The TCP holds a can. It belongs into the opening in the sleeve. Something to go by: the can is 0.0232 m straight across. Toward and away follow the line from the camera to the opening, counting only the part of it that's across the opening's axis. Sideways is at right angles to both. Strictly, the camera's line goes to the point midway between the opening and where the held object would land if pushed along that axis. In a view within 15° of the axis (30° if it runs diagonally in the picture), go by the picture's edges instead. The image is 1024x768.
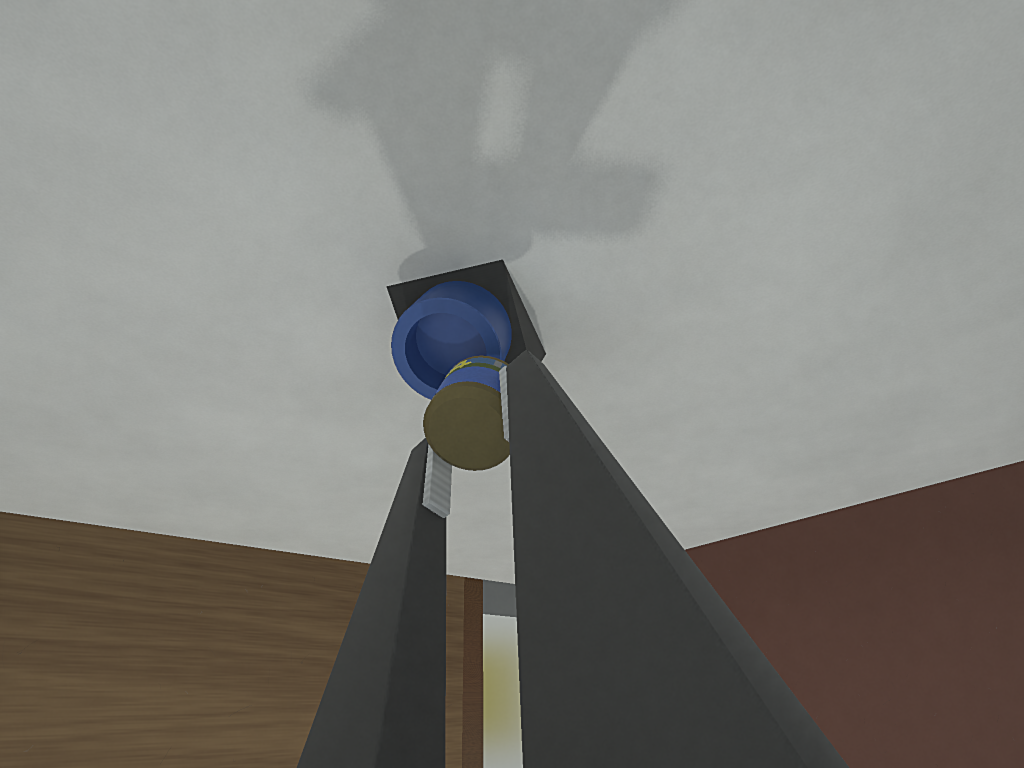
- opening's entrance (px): (445, 353)
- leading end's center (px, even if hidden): (486, 392)
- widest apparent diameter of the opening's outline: 85 px
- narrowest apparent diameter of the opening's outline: 75 px
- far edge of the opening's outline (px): (427, 385)
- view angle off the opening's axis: 26.1°
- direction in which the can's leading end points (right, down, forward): [0.15, -0.41, 0.90]
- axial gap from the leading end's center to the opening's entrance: 14 mm
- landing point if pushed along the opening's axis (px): (495, 371)
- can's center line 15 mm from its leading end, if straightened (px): (475, 417)
